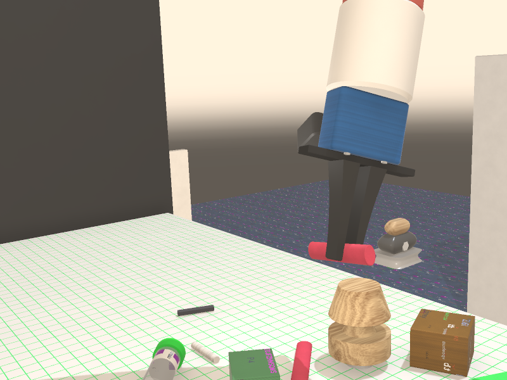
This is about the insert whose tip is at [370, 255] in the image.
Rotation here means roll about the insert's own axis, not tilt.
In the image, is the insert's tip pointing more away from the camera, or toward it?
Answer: Toward
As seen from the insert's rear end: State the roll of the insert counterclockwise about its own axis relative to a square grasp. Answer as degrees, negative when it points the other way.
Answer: -16.5
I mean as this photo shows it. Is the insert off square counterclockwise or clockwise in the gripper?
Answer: Counterclockwise
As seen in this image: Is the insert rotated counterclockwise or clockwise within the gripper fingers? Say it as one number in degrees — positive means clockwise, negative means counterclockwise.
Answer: -16.5
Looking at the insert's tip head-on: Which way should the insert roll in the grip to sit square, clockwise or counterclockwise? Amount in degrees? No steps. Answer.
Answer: 16.5° clockwise
